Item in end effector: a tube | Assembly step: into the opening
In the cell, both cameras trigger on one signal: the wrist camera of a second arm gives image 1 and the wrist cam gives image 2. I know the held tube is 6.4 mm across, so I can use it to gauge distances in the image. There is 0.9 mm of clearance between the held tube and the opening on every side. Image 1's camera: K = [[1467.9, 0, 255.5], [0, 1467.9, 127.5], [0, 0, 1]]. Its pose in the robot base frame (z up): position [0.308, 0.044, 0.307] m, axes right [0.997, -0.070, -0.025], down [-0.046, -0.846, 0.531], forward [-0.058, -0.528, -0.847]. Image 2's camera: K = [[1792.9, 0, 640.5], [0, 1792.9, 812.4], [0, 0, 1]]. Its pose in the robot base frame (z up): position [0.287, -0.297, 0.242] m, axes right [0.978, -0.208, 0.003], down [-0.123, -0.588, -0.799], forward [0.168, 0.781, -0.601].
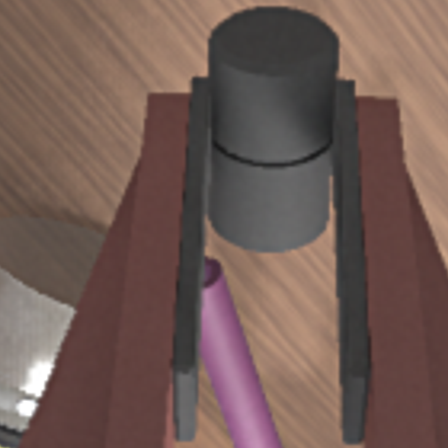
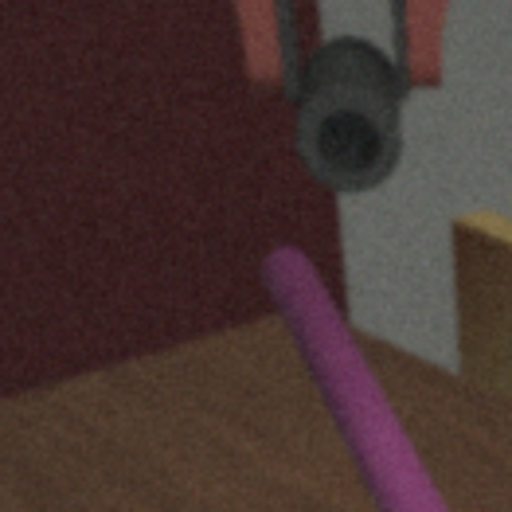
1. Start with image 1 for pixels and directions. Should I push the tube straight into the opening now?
No. Swing the tube's rear end 15° left and 3° closer to the camera, pivoting on its tip. Shift the tube 8.4 mm right and 10.5 mm closer to the camera. Then guide it straight in.
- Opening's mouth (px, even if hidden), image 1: [268, 216]
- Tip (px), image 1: [197, 274]
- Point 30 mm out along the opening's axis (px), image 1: [262, 407]
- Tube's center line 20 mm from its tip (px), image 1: [235, 381]
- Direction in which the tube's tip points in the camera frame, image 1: [-0.23, -0.78, -0.59]
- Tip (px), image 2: [286, 271]
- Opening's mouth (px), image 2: [348, 142]
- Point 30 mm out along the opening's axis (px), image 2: [346, 227]
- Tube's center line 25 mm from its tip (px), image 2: [334, 361]
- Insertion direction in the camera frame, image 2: [-0.12, -0.62, 0.77]
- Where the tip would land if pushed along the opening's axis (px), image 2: [291, 221]
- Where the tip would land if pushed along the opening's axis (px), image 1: [197, 162]
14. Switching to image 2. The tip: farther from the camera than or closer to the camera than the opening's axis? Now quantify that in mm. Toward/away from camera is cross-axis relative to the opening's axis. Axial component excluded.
11.5 mm farther
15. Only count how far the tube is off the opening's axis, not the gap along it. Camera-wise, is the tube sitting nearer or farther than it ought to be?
farther
